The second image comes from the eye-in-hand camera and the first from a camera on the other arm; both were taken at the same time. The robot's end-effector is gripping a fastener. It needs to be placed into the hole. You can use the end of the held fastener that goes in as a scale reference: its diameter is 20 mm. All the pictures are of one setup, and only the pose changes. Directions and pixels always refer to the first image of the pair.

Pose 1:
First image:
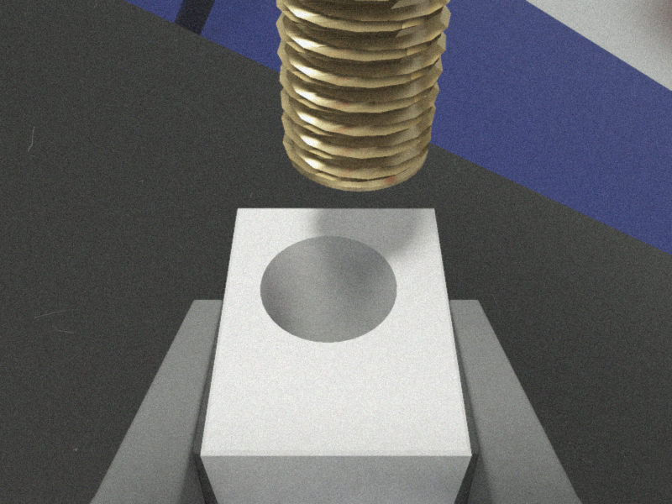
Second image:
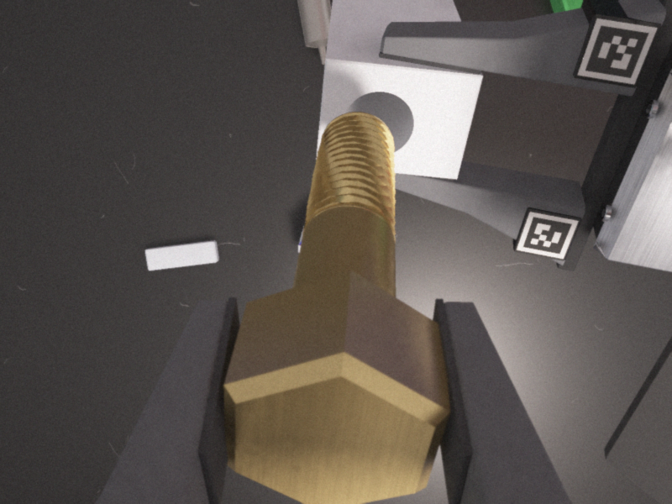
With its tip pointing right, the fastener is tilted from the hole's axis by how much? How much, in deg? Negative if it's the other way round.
-1
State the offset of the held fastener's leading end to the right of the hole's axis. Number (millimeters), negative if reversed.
3.8

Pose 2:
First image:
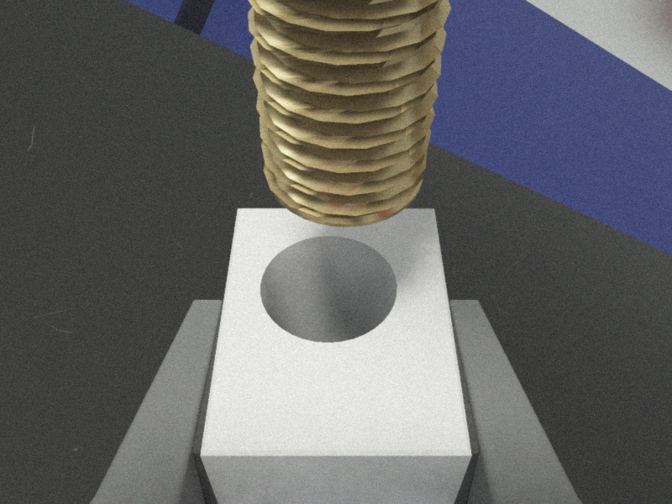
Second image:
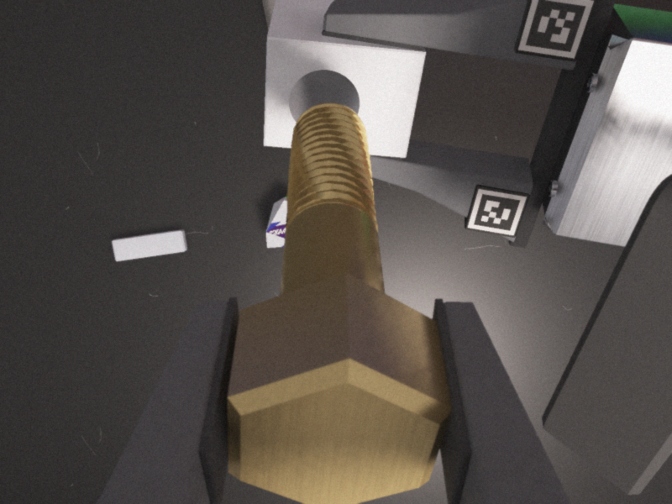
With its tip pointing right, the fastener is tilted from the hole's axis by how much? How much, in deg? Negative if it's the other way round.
0
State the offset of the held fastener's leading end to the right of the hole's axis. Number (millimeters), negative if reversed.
2.2

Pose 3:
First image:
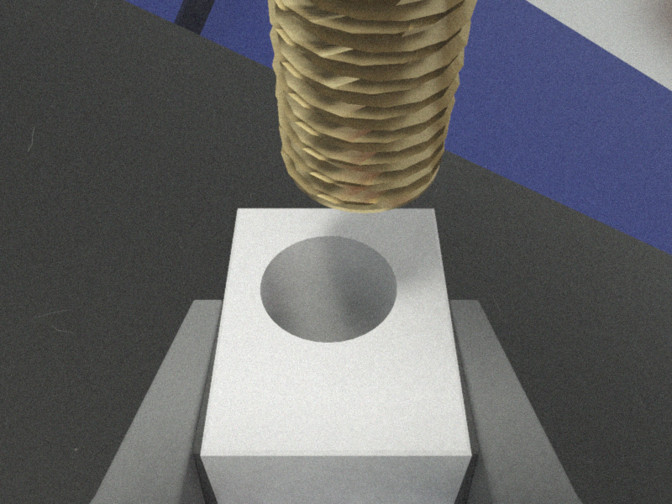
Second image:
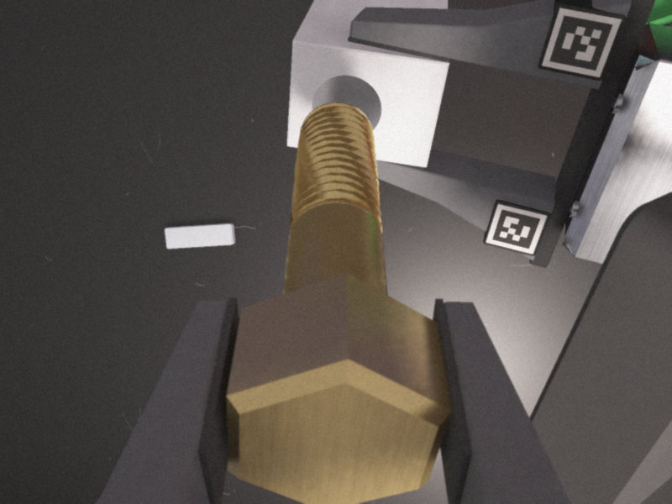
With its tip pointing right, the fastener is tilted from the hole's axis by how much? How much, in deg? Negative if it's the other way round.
0
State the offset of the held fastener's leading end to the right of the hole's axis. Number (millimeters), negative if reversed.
4.4

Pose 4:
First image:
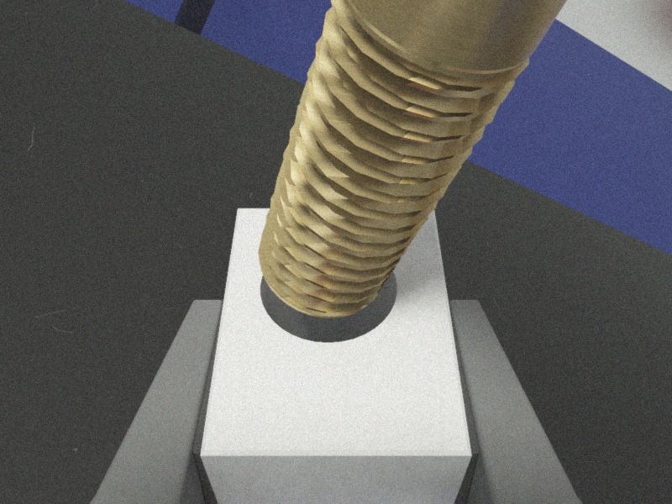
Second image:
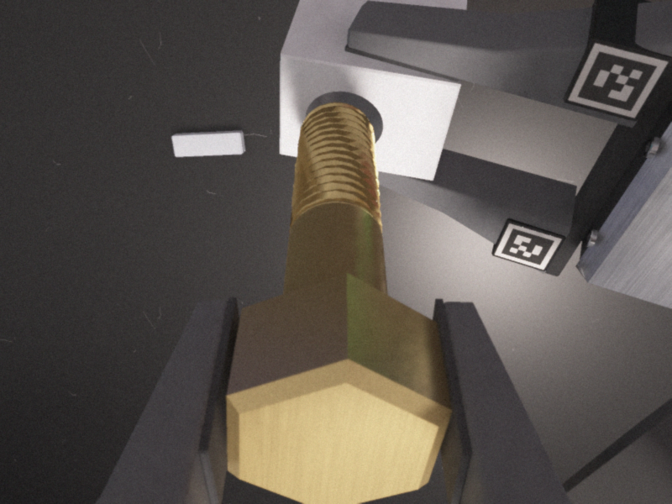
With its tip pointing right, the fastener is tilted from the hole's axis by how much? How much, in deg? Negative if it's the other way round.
-15
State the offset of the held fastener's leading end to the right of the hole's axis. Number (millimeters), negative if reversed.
-1.0

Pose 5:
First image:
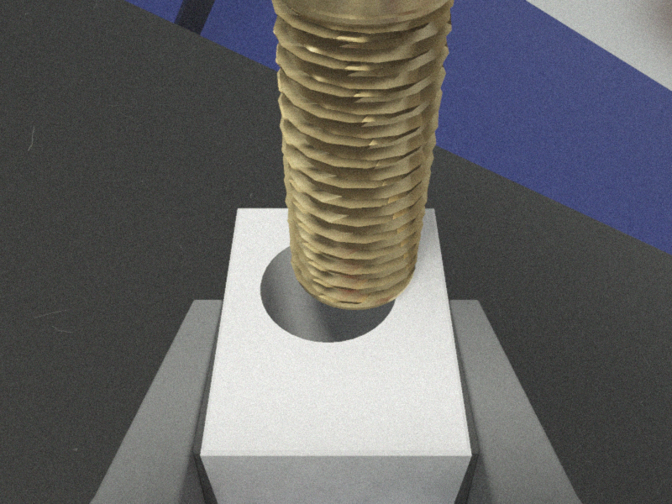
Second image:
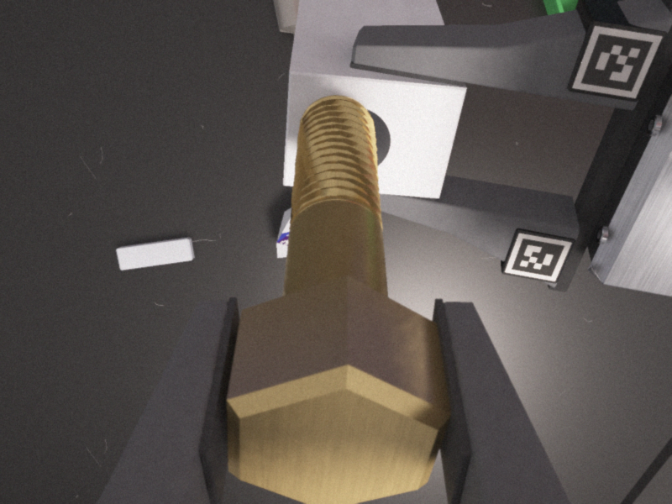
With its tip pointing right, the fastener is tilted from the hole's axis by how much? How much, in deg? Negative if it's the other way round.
0
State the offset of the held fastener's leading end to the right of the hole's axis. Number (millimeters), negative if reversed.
3.9
